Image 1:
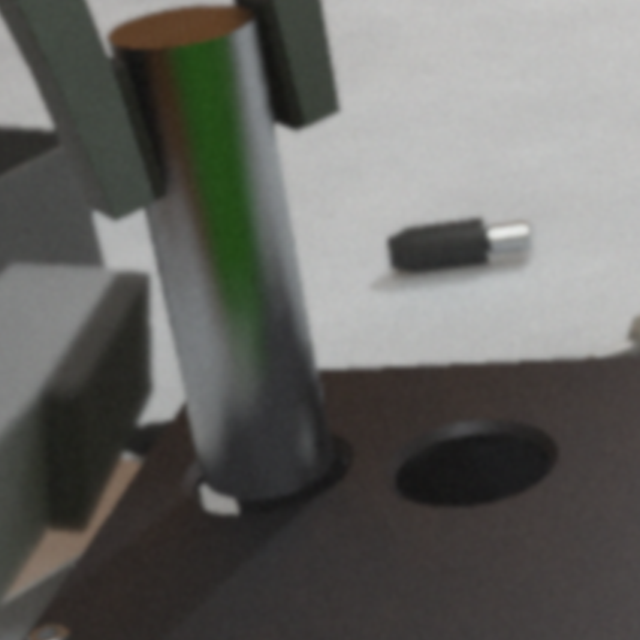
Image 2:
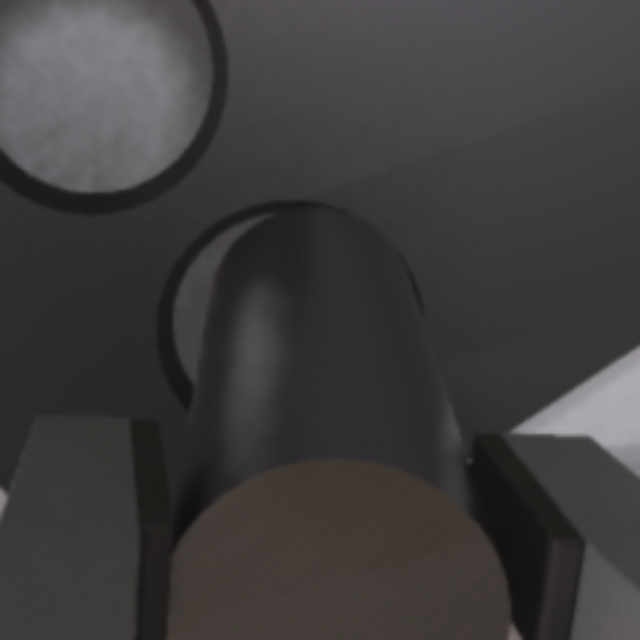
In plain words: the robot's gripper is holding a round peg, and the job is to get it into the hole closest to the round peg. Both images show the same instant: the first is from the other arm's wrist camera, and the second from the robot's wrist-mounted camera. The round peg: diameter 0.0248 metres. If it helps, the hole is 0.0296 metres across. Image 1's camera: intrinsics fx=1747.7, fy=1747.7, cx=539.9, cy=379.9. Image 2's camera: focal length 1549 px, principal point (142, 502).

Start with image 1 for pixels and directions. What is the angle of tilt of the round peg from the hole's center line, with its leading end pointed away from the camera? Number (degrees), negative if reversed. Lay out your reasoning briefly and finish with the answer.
If it were straight, the round peg would be seen about 62° from end-on
It's seen about 61° from end-on
Its tail end leans 62 - 61 = 1° toward the camera, so its leading end points away from the camera
So: +1
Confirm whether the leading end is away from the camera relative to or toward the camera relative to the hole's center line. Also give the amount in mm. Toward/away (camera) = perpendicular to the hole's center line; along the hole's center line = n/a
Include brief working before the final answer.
Image 1: leading end at (268, 465), hole at (268, 468)
Image 2: leading end at (310, 308), hole at (289, 332)
Let g be the gap along the axis, d the offset away from image 1's camera, and s the offset to the right in image 1
s ≈ 0.0 mm
In image 1 it looks 0.7 mm out along the axis: 0.89 g + 0.46 d = 0.7
In image 2 it looks -2.9 mm out along the axis: 0.3 g + 0.8 d - 0.52 s = -2.9
Solving: g = 3.3 mm, d = -4.9 mm
So: toward, 4.9 mm
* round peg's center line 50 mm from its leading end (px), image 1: (220, 221)
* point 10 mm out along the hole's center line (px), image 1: (259, 423)
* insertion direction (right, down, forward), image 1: [0.11, 0.89, 0.44]
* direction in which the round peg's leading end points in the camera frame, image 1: [0.10, 0.88, 0.46]
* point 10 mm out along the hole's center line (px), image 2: (289, 357)
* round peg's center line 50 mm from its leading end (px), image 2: (320, 450)
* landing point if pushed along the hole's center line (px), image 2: (310, 300)
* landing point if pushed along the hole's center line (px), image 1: (271, 480)
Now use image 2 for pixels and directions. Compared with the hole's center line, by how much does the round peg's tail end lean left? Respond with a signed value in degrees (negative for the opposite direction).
0
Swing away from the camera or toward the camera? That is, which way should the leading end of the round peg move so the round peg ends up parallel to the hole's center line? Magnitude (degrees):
toward, 1°
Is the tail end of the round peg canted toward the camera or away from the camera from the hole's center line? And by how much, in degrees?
toward, 1°
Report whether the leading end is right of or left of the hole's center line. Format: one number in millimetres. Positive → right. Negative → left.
+2.7
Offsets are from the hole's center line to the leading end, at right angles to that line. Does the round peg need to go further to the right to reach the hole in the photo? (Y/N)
N
